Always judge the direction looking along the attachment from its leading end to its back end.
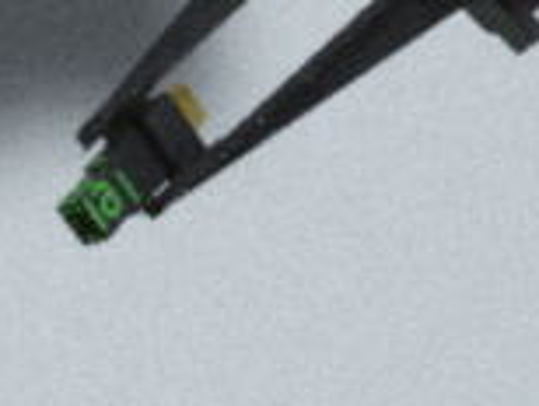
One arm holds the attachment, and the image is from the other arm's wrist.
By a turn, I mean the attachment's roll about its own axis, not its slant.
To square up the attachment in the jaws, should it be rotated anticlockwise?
yes

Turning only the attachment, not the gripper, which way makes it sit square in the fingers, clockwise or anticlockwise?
anticlockwise
